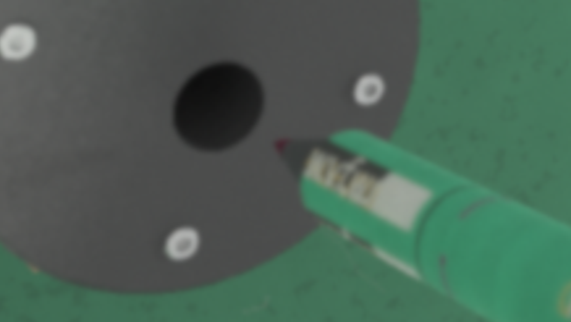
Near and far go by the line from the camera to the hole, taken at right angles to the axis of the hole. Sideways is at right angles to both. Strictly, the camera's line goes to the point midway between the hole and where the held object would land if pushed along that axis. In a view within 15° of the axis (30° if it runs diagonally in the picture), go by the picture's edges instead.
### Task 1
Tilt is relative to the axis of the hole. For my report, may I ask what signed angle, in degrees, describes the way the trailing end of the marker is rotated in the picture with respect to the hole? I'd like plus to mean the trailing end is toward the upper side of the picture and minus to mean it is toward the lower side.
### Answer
+6°
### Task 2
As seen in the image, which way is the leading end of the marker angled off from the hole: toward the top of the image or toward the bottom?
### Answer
bottom
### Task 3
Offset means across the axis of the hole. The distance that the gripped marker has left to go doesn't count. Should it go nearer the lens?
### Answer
Yes
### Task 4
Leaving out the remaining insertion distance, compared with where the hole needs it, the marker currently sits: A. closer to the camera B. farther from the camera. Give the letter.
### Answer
B
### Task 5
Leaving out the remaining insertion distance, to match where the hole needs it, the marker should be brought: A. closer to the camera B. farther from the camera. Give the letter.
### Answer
A
